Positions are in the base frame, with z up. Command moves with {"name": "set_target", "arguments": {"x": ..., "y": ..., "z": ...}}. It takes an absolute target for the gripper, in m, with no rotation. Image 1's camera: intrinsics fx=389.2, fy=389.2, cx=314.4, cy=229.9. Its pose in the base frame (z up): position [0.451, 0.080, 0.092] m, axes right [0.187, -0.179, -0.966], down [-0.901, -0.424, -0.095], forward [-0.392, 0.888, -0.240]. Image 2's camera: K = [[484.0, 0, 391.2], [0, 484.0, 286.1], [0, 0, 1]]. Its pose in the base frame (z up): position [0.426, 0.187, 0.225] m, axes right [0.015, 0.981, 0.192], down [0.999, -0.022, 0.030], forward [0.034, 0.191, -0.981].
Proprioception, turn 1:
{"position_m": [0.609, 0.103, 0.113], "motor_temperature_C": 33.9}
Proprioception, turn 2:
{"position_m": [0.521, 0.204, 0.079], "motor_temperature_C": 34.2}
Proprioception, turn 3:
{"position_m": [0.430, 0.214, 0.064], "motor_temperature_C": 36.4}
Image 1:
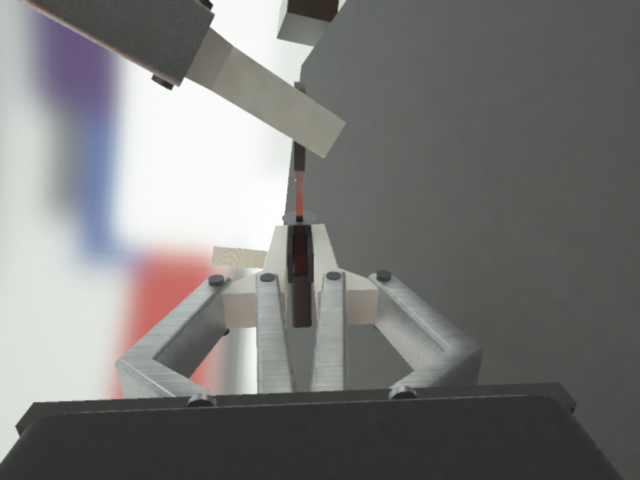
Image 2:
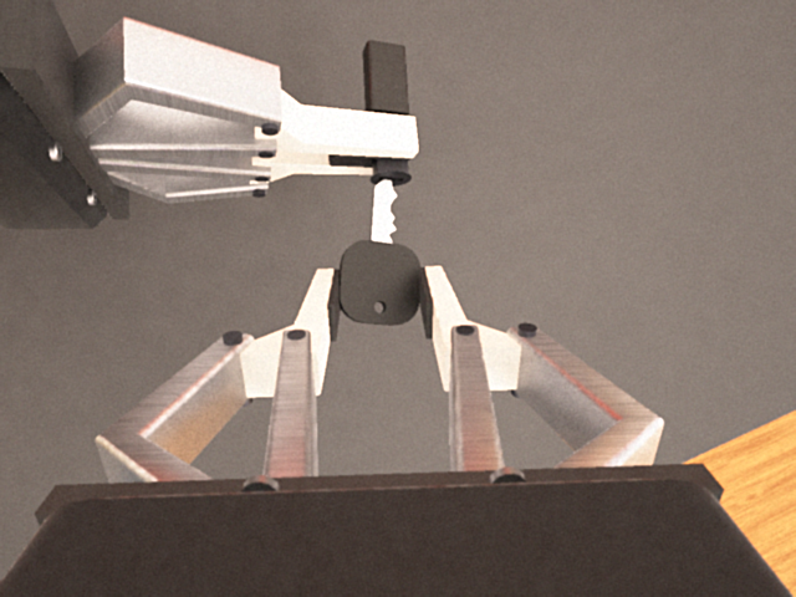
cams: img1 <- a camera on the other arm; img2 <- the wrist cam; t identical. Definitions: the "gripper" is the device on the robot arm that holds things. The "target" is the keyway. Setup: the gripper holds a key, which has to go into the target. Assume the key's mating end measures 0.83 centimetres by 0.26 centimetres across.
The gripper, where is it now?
[0.430, 0.214, 0.064]

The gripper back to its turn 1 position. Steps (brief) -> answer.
Now at [0.430, 0.214, 0.064]
Move by [0.179, -0.111, 0.049]
x: 0.430 + 0.179 = 0.609
y: 0.214 - 0.111 = 0.103
z: 0.064 + 0.049 = 0.113
Answer: {"name": "set_target", "arguments": {"x": 0.609, "y": 0.103, "z": 0.113}}

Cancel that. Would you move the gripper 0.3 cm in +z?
{"name": "set_target", "arguments": {"x": 0.430, "y": 0.214, "z": 0.067}}

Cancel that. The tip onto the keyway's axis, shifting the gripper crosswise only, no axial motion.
{"name": "set_target", "arguments": {"x": 0.430, "y": 0.216, "z": 0.064}}
